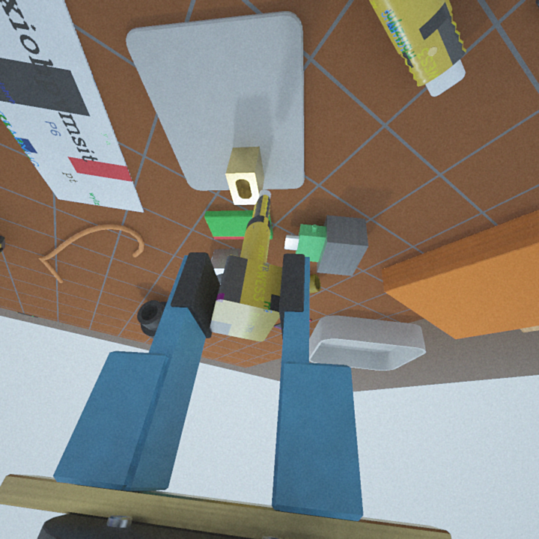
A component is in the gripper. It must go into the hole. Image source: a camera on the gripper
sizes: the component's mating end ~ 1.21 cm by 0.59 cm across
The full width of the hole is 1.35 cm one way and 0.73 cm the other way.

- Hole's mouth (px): (243, 189)
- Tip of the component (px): (263, 198)
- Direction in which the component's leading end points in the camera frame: [0.09, -0.79, 0.61]
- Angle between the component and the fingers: 0°
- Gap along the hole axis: 4.7 mm
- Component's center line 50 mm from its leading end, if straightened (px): (250, 281)
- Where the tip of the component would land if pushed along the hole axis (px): (264, 192)
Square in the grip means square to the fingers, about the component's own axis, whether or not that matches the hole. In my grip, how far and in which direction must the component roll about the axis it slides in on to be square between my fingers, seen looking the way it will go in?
20° counterclockwise
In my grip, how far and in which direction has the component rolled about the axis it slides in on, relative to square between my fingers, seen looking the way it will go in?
20° clockwise
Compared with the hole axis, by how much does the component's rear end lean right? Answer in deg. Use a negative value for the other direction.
-1
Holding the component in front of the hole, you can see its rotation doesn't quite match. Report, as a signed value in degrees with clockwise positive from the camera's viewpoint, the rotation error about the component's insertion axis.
+21 degrees
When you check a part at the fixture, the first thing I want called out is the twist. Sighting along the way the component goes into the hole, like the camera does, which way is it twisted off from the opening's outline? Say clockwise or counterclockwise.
clockwise
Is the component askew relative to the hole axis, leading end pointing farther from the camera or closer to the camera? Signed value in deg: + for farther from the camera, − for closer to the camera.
6
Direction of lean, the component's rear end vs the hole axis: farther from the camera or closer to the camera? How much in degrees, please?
Closer, 6°
